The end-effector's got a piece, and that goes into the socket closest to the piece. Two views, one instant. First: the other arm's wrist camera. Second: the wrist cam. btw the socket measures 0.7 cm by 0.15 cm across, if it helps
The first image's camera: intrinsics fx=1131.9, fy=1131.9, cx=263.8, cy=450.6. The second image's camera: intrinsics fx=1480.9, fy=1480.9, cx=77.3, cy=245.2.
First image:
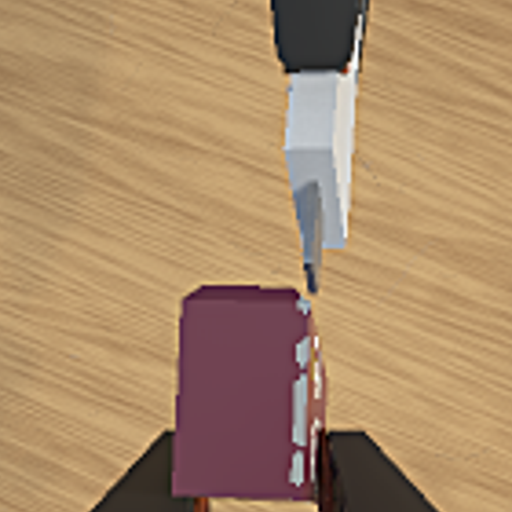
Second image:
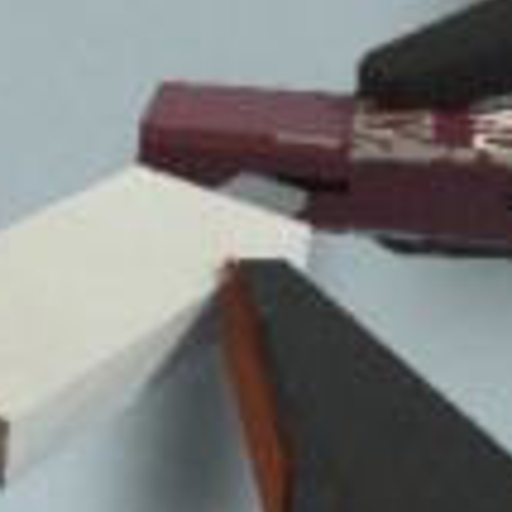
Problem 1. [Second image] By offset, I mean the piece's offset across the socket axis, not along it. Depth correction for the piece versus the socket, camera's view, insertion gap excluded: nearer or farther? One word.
farther
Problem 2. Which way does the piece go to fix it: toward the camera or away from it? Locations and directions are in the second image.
Away from the camera, 2.1 mm.
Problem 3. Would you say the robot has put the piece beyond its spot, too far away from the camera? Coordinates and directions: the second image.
No
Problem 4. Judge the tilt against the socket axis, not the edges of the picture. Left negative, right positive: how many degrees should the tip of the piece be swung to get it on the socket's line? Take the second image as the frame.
-23.9°
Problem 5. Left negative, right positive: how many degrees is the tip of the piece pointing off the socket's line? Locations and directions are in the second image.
23.9°
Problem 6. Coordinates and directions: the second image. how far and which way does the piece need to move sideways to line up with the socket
3.0 mm right
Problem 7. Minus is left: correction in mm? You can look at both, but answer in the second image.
3.0 mm
